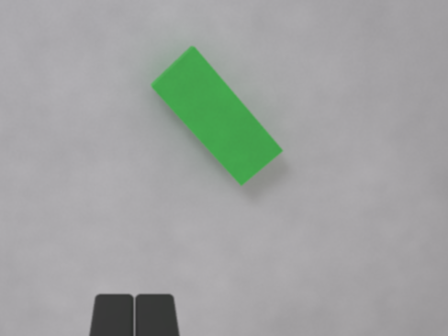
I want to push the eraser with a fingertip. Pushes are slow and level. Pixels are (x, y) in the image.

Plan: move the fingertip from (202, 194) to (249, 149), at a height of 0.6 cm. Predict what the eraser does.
It slides, and turns counterclockwise by about 35° (seen from above).
